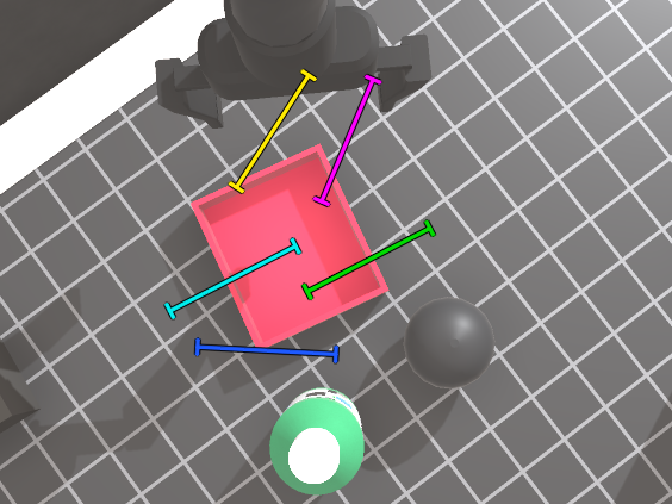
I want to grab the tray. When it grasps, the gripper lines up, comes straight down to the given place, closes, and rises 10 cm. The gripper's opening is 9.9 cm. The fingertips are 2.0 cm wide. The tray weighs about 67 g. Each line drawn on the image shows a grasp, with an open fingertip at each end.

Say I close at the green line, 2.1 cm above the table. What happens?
It's held firmly, and lifts cleanly.
